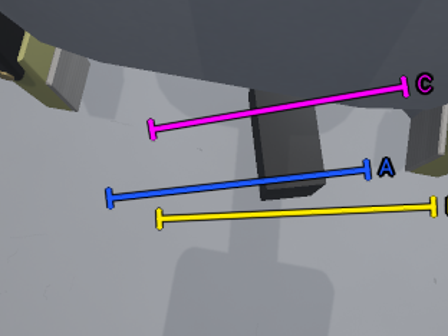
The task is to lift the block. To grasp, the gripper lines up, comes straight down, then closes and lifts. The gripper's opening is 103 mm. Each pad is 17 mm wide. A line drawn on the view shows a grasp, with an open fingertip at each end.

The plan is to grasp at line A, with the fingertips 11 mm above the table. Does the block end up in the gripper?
Yes.
